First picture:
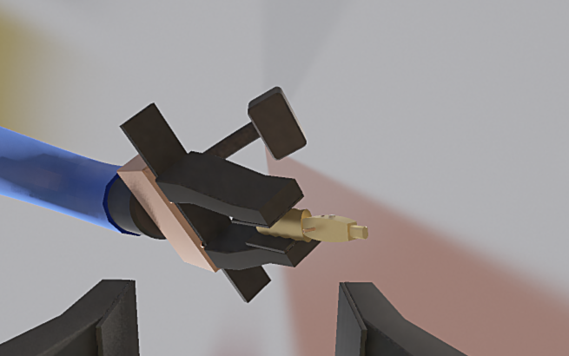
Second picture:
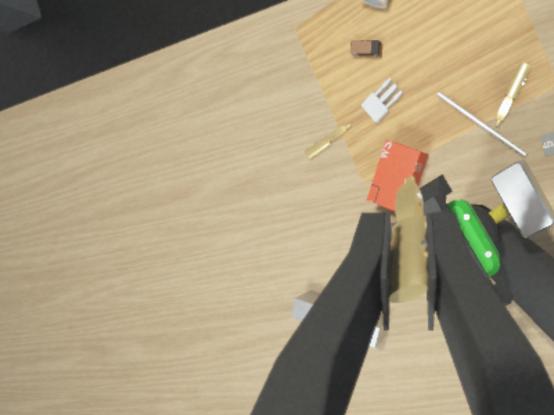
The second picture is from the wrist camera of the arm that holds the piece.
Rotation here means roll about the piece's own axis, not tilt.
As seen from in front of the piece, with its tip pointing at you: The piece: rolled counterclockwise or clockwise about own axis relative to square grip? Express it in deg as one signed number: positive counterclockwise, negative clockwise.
-29
